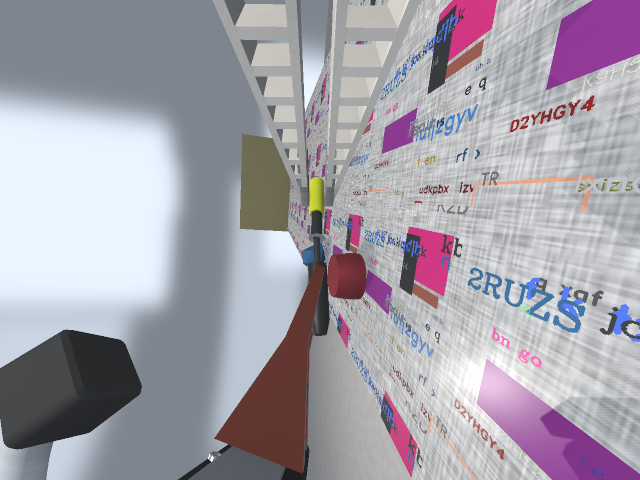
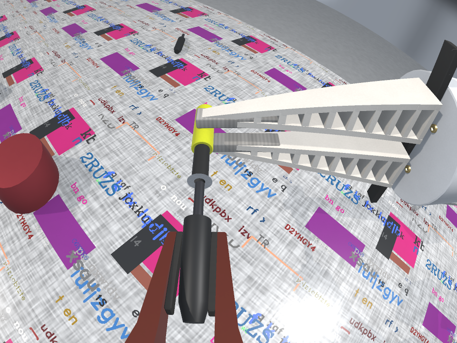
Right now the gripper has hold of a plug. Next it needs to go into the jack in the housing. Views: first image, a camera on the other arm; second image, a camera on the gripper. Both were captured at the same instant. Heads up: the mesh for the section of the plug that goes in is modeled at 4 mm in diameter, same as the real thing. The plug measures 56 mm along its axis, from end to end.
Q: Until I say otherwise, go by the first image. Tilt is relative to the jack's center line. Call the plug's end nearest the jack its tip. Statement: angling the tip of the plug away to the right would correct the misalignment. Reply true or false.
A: true
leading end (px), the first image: (316, 238)
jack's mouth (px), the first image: (316, 238)
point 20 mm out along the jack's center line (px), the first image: (316, 267)
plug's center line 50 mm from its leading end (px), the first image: (319, 321)
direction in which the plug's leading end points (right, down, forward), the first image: [-0.04, -0.85, 0.52]
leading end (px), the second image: (199, 182)
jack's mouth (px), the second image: (199, 181)
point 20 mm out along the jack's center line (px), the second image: (196, 223)
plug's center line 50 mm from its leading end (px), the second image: (194, 305)
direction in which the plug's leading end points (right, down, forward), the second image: [-0.01, -0.78, 0.62]
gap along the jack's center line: 0.0006 m
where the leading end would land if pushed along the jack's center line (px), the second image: (200, 181)
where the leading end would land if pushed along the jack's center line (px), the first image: (316, 238)
